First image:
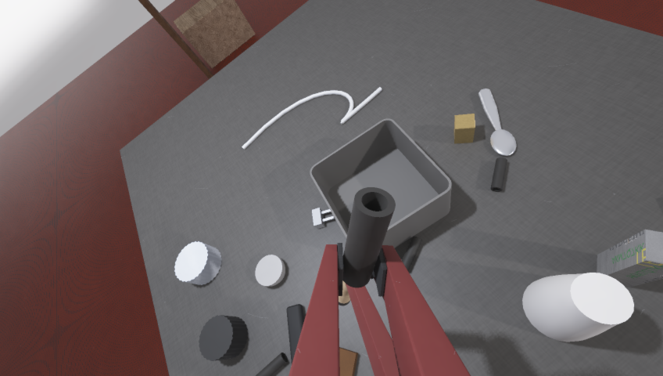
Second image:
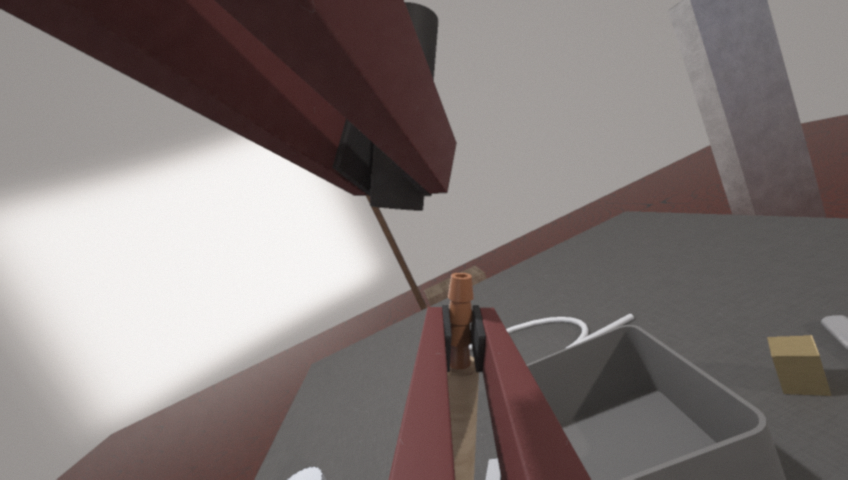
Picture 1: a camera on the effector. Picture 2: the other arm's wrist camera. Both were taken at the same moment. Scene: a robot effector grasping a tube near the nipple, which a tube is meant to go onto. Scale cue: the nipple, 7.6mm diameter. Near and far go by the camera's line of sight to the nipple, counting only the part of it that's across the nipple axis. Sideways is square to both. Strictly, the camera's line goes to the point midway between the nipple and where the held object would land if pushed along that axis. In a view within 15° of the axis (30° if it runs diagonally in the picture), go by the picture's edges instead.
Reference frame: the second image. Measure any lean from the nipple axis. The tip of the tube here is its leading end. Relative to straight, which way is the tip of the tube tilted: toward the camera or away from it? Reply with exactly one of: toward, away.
toward
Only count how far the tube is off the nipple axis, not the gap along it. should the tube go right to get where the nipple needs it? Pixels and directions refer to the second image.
yes
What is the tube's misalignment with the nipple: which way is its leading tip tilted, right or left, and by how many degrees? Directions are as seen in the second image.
Left, 4 degrees
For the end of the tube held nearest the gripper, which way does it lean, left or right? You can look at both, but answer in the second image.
right
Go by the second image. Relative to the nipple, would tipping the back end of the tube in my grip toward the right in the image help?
No
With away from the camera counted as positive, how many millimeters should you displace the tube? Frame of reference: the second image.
17 mm
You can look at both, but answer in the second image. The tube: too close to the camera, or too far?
Too close
